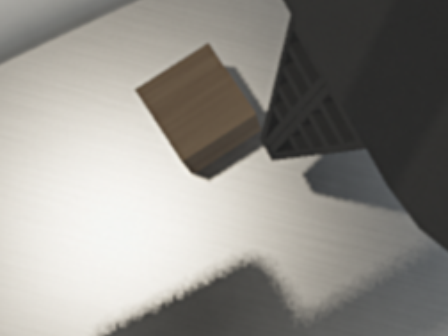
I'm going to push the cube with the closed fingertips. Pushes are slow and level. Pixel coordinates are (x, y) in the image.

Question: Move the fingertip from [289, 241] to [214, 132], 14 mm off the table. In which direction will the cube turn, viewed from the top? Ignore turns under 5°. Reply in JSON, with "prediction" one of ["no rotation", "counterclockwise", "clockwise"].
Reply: {"prediction": "no rotation"}
